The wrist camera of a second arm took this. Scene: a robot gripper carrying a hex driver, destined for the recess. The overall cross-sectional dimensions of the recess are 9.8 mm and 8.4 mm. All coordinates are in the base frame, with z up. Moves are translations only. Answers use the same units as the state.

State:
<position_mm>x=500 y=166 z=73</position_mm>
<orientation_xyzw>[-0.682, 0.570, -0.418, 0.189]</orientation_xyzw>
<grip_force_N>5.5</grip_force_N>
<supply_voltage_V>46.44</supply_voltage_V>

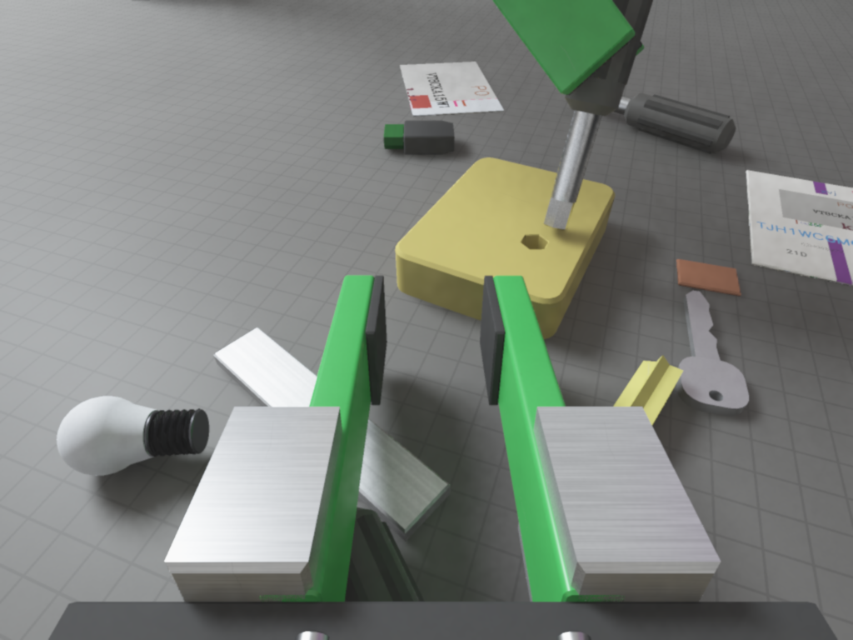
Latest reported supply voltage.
46.44 V

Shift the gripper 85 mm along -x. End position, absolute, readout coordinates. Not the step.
x=415 y=166 z=73
